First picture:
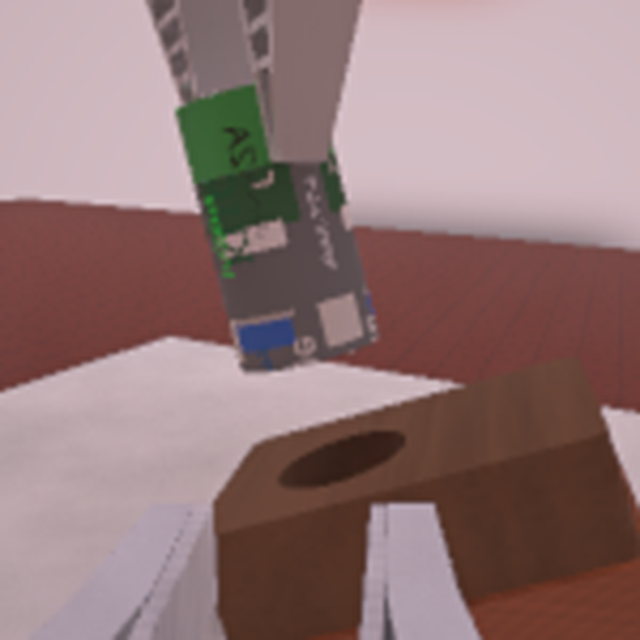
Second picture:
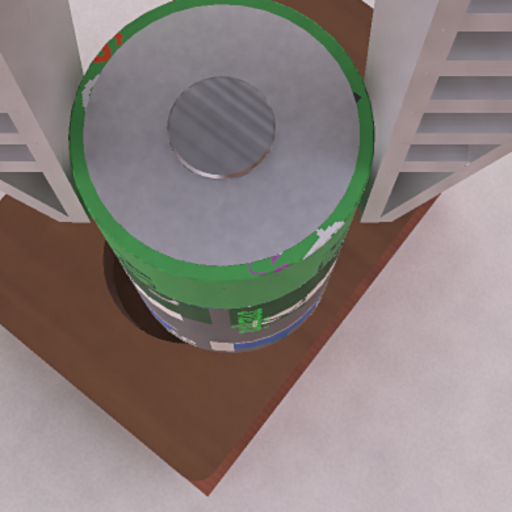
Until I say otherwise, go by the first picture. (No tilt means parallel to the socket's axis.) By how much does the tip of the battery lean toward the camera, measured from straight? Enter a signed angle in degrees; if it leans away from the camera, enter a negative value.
2.4°
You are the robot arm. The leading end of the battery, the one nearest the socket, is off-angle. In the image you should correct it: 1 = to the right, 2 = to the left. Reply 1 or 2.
1
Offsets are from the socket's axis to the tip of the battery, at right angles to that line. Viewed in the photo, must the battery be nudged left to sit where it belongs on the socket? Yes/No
Yes
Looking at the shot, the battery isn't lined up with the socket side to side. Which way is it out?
Right
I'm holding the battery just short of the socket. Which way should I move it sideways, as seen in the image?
Left.
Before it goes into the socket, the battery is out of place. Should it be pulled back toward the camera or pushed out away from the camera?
Pushed out
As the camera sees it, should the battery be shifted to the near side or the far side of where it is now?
the far side
